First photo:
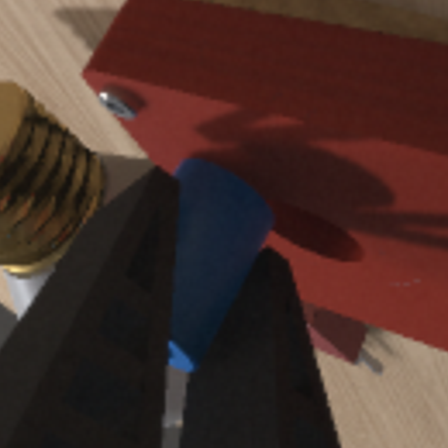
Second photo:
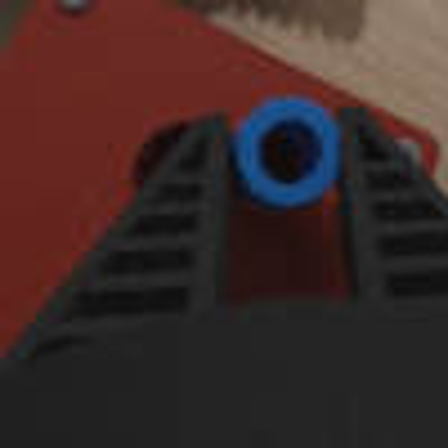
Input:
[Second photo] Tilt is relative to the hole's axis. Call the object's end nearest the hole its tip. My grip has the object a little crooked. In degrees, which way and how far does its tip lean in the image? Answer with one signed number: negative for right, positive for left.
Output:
7°

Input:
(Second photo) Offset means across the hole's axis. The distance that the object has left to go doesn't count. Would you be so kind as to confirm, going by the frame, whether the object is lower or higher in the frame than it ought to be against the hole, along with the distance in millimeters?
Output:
Higher, 2.3 mm

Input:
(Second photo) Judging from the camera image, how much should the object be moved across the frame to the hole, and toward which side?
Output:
13.6 mm toward the left

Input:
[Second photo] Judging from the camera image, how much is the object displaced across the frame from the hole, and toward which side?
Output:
13.6 mm toward the right

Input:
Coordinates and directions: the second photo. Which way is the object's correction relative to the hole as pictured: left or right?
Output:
Left
